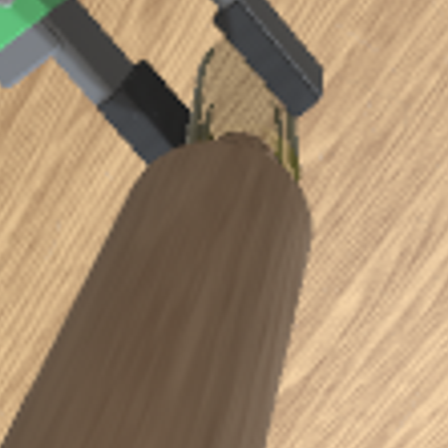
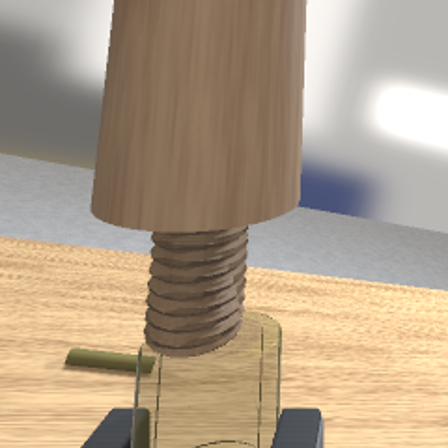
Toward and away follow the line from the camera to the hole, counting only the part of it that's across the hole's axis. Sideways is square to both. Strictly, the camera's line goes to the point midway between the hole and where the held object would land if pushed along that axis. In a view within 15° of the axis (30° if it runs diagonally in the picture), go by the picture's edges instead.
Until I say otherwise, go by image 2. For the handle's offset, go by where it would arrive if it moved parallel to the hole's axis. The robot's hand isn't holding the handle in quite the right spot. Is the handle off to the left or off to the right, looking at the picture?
It's off to the left.
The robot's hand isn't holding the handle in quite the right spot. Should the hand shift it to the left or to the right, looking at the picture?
It should shift it to the right.
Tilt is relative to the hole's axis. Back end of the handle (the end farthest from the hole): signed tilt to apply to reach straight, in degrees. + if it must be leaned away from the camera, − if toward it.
9°
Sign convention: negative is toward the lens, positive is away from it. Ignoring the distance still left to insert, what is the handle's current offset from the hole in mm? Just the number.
-2
